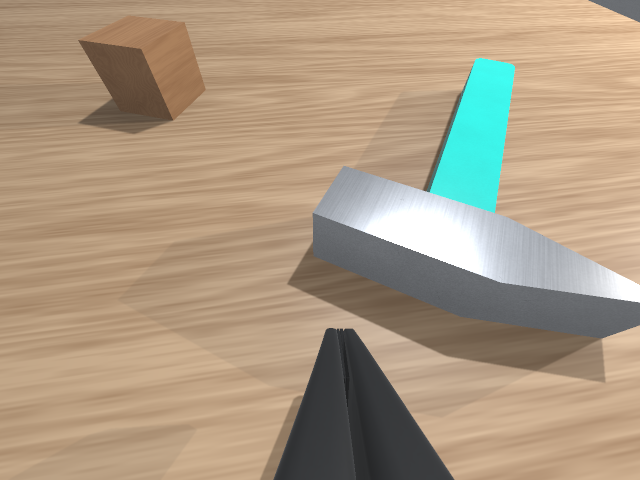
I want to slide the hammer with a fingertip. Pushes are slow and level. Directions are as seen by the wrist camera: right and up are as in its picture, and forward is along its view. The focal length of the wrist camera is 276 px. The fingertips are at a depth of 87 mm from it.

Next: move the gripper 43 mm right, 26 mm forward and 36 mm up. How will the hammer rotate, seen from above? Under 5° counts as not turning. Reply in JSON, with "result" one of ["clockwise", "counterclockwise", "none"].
{"result": "none"}
